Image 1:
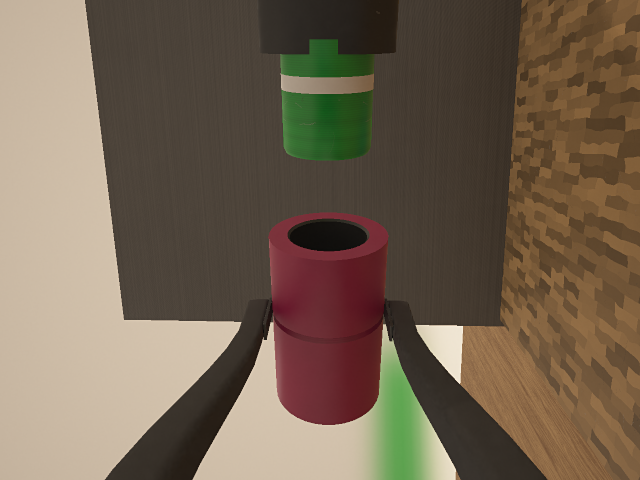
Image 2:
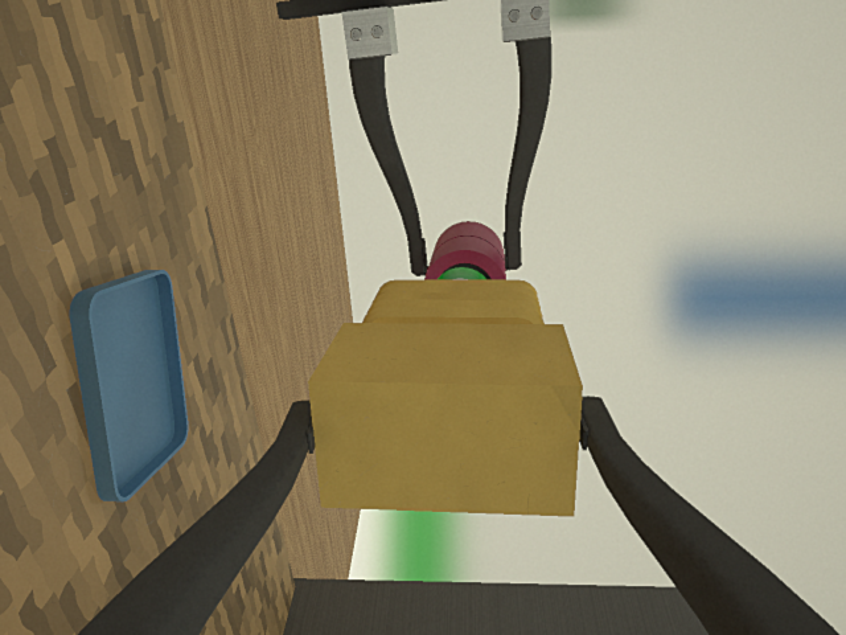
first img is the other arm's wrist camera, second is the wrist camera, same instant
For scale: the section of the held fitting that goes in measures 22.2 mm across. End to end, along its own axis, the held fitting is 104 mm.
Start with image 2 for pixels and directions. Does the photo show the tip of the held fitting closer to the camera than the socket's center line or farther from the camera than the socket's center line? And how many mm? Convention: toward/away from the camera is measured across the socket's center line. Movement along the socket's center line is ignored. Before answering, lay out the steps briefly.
Image 2: leading end at [462, 295], socket at [464, 291]
Image 1: leading end at [327, 150], socket at [328, 233]
Let g be the gap along the axis, d the offset away from image 2's camera, and s the offset to the right in image 2
s ≈ -0.9 mm
In image 2 it looks 1.7 mm out along the axis: 0.31 g + 0.95 d + 0.01 s = 1.7
In image 1 it looks 21.4 mm out along the axis: 0.92 g + 0.39 d + 0.07 s = 21.4
Solving: g = 26.2 mm, d = -6.7 mm
=> 6.7 mm closer

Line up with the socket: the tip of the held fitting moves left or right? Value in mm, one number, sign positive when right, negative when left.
+0.9

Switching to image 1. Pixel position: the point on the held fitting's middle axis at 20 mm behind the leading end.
[327, 67]

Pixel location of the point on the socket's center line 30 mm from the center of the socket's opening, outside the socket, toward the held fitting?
[328, 130]

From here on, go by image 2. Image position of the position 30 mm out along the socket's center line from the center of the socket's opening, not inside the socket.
[462, 316]

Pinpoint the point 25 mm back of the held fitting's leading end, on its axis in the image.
[459, 319]

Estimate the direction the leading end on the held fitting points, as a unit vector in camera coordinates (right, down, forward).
[0.10, -0.35, 0.93]

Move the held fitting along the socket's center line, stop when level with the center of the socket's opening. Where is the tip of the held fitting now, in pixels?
[464, 275]

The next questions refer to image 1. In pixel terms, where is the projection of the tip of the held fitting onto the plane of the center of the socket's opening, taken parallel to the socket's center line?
[327, 243]
